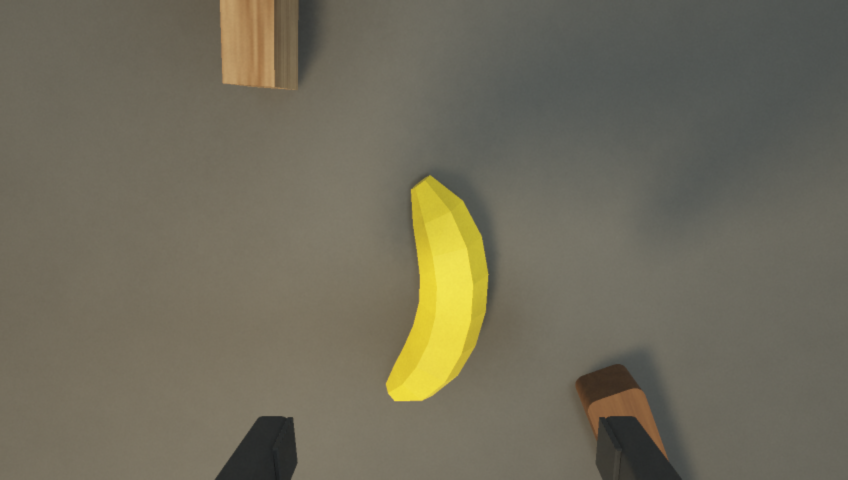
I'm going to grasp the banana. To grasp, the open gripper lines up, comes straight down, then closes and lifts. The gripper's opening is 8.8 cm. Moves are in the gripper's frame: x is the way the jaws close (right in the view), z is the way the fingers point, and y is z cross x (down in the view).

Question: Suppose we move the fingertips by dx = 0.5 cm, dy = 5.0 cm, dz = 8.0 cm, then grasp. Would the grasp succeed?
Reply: No.

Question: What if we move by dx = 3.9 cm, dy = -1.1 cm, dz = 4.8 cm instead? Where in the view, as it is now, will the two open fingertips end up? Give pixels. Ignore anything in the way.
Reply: [429, 333] and [663, 331]

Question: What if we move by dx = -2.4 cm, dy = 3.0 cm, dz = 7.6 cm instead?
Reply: [297, 389] and [488, 389]

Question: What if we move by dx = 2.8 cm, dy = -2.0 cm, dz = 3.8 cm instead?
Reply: [397, 324] and [647, 322]
